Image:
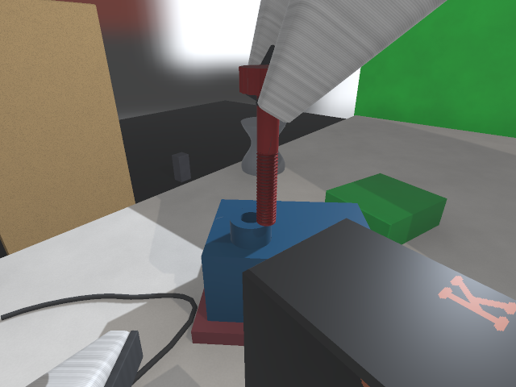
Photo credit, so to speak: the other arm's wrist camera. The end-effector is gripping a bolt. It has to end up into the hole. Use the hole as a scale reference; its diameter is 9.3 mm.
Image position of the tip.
(266, 221)
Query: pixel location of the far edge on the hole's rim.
(251, 212)
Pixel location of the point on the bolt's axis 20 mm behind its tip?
(267, 175)
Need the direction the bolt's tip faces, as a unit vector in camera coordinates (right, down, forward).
[0.00, 0.90, 0.44]
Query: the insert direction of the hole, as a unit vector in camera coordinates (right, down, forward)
[0.00, 0.90, 0.44]
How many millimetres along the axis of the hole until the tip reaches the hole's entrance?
3.4 mm
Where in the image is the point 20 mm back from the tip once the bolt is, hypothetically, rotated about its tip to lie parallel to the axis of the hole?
(267, 175)
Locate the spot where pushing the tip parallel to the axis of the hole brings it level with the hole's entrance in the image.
(266, 228)
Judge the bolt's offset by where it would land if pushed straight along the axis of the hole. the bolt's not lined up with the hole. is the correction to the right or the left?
to the left
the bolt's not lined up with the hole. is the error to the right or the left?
to the right
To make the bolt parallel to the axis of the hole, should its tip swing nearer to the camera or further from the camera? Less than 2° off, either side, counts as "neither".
neither
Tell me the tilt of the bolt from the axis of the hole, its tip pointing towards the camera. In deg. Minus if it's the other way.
0
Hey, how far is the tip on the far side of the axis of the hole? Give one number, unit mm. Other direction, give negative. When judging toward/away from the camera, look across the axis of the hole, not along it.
-8.9
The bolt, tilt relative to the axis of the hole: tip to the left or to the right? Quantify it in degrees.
0°
